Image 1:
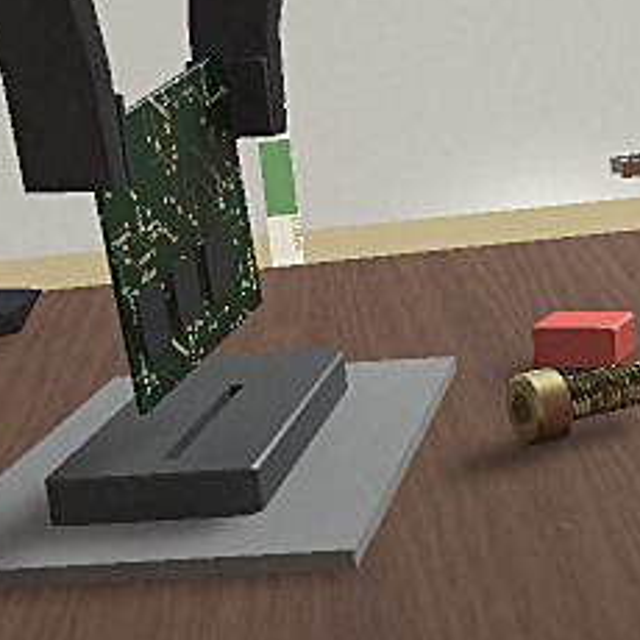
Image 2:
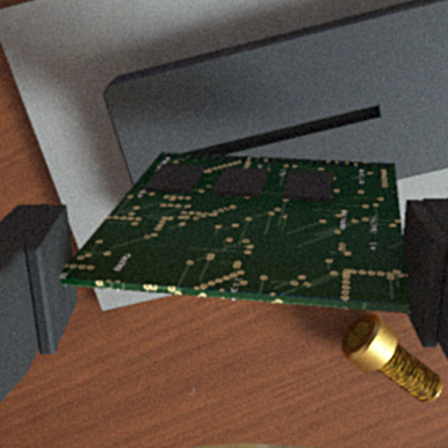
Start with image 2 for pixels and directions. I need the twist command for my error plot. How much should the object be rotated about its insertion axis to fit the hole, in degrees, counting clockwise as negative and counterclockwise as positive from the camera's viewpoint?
13°
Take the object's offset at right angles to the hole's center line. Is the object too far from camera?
Yes
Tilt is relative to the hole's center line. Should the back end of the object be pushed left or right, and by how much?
Right, 11°
